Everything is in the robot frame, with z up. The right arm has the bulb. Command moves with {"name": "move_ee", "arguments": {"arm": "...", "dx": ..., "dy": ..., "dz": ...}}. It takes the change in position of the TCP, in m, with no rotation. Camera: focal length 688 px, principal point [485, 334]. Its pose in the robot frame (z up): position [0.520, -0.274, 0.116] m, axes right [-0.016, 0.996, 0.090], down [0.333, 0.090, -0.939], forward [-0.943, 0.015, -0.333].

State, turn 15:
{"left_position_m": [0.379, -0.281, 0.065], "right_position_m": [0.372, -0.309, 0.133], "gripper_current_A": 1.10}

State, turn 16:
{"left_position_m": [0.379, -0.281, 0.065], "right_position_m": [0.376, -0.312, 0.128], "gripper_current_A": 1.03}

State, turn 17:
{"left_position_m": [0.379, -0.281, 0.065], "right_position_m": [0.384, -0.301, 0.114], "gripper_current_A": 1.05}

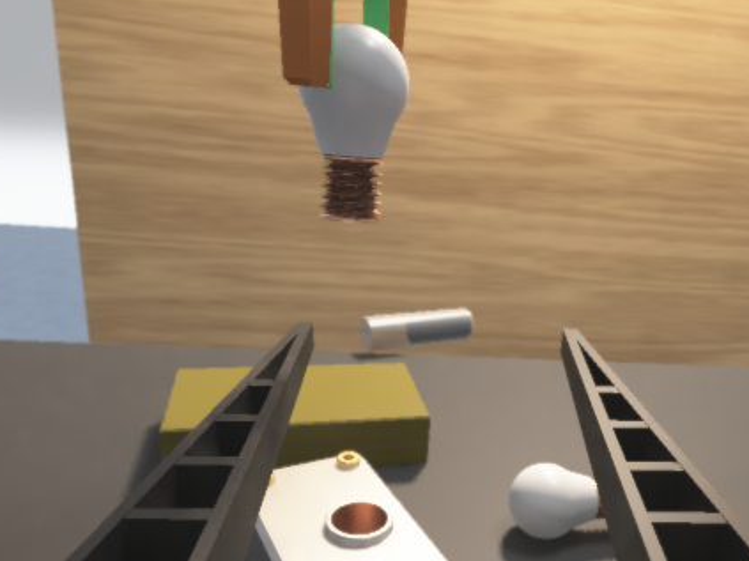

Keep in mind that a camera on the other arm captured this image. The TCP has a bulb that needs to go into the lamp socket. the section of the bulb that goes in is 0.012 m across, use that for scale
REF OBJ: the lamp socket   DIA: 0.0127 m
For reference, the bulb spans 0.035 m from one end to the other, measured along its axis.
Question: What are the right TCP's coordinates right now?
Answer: [0.384, -0.301, 0.114]

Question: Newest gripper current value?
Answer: 1.05 A

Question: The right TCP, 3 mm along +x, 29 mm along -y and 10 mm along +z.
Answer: {"name": "move_ee", "arguments": {"arm": "right", "dx": 0.003, "dy": -0.029, "dz": 0.010}}

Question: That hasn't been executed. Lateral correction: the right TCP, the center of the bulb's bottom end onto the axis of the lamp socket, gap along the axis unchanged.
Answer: {"name": "move_ee", "arguments": {"arm": "right", "dx": 0.003, "dy": 0.004, "dz": 0.000}}
